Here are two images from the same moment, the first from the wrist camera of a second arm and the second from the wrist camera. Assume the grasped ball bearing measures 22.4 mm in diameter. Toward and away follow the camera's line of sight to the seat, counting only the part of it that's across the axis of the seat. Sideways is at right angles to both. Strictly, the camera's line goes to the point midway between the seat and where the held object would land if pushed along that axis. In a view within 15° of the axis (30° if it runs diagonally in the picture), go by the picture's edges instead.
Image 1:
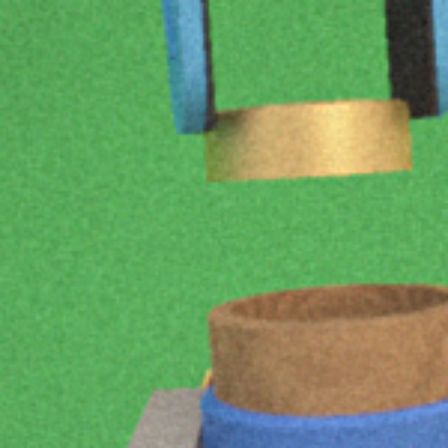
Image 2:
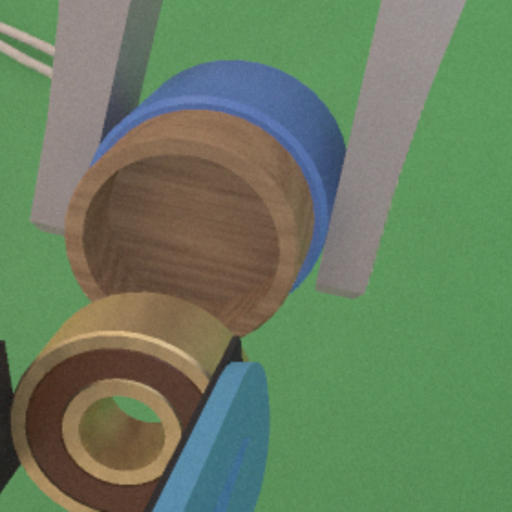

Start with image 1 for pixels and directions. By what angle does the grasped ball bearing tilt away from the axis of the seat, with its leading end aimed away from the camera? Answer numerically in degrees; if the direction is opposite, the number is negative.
0

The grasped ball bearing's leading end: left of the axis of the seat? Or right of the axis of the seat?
left

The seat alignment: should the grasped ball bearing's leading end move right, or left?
right

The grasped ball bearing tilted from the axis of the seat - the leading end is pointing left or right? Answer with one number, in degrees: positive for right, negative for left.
0

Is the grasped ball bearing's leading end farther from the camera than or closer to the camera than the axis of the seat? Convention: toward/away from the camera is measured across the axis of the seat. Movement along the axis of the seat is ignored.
farther

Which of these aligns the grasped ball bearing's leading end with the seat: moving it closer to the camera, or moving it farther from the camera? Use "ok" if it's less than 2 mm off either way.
closer

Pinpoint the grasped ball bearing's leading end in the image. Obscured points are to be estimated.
[309, 174]

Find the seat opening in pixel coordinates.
[341, 301]

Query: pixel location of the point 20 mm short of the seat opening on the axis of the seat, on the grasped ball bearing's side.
[328, 103]

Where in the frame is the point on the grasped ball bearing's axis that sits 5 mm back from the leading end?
[306, 129]

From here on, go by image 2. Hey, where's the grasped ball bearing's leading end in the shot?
[150, 387]

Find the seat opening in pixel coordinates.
[181, 245]

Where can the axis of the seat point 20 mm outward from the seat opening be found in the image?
[109, 346]

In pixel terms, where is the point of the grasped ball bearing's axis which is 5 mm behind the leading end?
[131, 418]

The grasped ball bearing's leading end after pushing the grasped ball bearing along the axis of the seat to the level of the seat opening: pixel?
[190, 319]

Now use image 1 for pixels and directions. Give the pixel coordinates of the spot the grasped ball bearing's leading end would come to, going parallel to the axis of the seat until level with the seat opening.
[316, 291]
